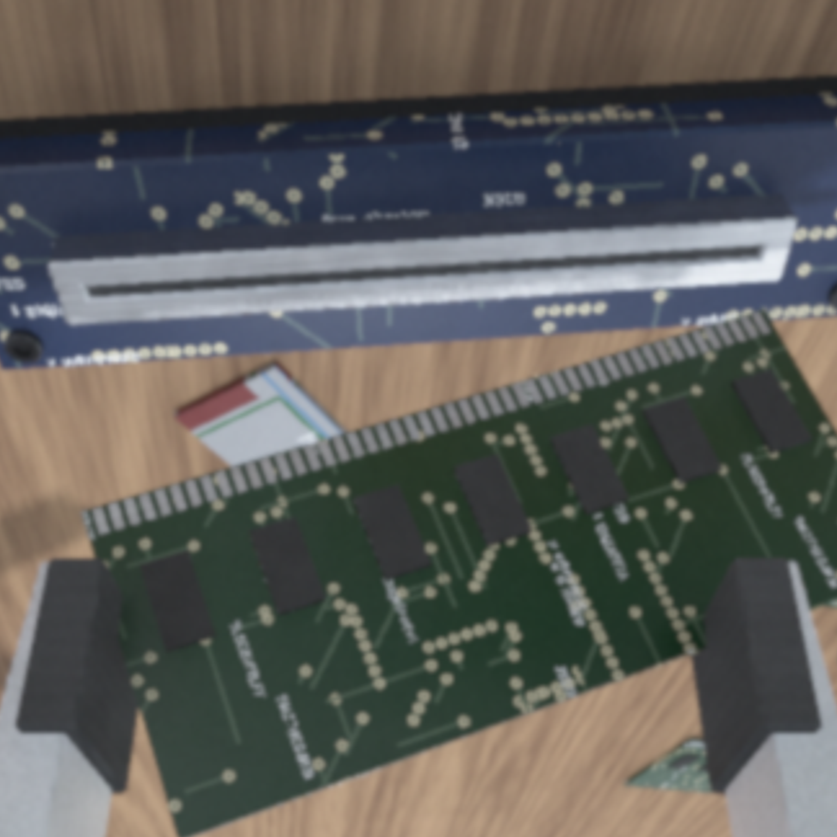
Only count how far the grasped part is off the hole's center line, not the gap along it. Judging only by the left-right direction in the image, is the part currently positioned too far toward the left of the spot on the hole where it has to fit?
Yes
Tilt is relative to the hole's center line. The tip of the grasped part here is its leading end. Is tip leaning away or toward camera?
toward
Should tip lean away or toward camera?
away
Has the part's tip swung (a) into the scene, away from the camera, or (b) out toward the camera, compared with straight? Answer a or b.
b
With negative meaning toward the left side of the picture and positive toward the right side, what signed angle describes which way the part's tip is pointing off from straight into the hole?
-14°
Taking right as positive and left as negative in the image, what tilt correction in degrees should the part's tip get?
14°
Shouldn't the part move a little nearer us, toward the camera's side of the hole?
Yes
